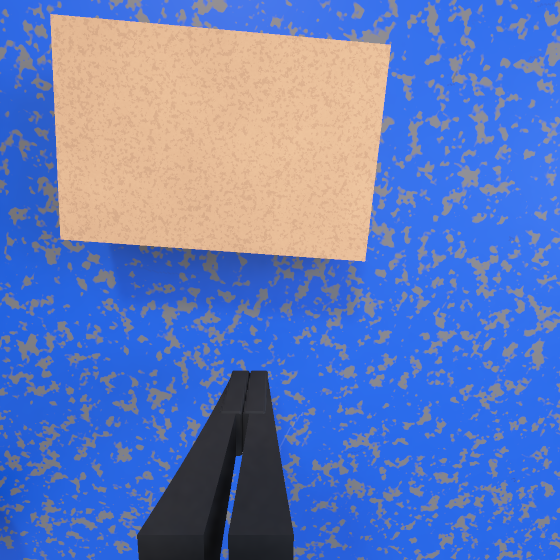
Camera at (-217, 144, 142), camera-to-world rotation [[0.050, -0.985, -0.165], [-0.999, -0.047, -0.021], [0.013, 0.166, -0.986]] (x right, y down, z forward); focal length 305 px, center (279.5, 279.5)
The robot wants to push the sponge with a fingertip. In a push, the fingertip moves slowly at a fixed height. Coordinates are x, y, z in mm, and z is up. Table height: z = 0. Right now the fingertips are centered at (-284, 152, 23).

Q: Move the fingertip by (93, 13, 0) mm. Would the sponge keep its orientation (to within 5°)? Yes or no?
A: Yes

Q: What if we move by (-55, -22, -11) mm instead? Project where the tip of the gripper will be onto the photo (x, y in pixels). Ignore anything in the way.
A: (293, 483)

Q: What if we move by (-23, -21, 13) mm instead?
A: (298, 462)

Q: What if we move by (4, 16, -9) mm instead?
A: (214, 368)

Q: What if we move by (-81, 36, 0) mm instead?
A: (164, 548)

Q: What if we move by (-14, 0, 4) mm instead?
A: (248, 423)

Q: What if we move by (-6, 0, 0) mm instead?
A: (249, 401)
